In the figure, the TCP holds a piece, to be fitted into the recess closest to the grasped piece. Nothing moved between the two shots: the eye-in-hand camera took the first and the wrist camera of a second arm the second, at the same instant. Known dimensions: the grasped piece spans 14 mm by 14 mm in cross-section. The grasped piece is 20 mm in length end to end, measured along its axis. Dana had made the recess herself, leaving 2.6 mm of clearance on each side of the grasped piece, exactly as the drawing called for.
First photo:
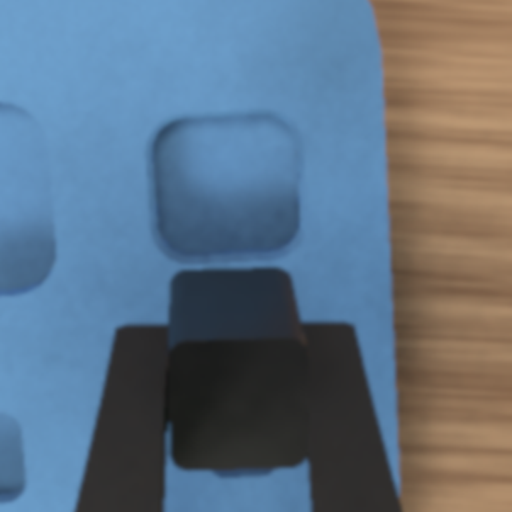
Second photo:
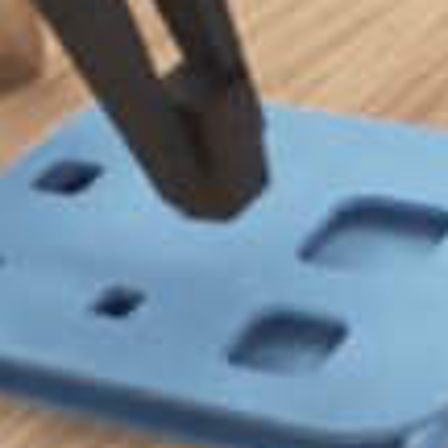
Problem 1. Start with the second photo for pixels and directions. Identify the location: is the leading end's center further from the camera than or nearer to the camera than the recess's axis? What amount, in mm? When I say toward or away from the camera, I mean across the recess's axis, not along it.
Further, 4.7 mm
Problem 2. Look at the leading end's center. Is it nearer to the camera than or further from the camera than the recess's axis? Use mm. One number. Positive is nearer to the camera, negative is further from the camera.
-4.7
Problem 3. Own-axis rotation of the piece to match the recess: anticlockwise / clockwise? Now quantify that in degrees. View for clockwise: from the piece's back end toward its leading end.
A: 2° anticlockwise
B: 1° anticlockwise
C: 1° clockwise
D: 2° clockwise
A
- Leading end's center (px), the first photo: (231, 326)
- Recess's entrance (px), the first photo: (226, 187)
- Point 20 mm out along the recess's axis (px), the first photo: (227, 236)
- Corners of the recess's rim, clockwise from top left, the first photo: (149, 121), (295, 113), (302, 252), (159, 260)
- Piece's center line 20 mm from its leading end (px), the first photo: (238, 404)
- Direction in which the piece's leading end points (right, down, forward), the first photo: [-0.03, -0.16, 0.99]
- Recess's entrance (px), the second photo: (286, 338)
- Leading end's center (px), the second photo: (220, 194)
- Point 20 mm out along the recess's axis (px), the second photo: (269, 241)
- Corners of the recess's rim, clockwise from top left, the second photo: (266, 300), (357, 319), (307, 379), (214, 358)
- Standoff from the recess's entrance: 27.7 mm
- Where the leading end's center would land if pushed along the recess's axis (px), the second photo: (248, 330)
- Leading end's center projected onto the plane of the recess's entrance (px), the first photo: (230, 245)
